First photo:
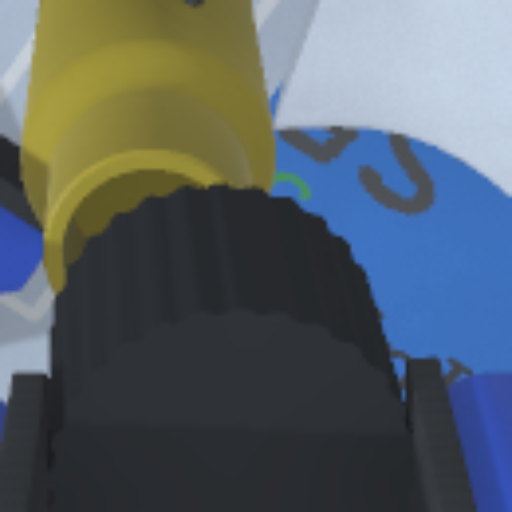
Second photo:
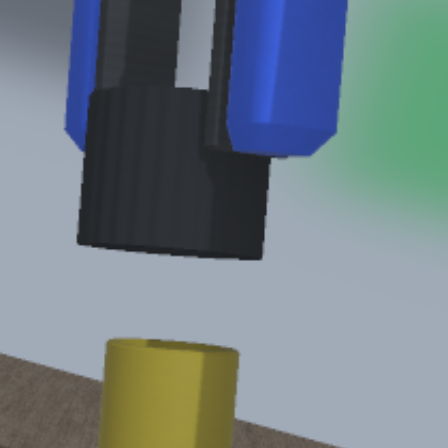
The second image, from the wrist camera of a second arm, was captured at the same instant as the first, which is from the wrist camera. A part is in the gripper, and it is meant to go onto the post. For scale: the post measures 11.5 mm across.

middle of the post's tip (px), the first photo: (150, 251)
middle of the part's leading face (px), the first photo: (213, 334)
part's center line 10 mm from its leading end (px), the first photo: (228, 441)
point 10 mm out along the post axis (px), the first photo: (152, 339)
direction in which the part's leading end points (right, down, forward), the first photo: [-0.06, -0.26, 0.96]
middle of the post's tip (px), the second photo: (173, 345)
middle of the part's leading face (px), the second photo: (169, 251)
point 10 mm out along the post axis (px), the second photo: (182, 228)
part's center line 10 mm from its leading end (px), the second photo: (178, 138)
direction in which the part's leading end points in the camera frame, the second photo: [-0.08, 1.00, -0.01]
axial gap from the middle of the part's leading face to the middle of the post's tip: 8 mm
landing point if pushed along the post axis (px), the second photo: (162, 341)
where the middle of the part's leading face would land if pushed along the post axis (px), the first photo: (208, 265)
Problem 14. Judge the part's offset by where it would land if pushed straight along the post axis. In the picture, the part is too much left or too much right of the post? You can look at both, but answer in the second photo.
Too much left
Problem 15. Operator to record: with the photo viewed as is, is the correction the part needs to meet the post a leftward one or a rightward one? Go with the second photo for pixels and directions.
Rightward
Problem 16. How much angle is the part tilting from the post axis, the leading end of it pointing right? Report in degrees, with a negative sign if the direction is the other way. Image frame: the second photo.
0
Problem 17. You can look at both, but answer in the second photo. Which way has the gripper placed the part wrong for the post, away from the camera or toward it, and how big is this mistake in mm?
Away from the camera, 3 mm.
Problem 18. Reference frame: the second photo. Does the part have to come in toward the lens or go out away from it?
in
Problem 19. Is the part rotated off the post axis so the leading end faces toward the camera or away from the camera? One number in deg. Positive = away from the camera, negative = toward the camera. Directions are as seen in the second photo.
-2
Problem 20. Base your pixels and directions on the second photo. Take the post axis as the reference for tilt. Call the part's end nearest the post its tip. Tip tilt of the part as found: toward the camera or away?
As found, the tip is tilted 2° toward the camera.
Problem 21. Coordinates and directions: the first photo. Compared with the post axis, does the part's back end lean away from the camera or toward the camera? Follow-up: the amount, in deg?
away, 1°
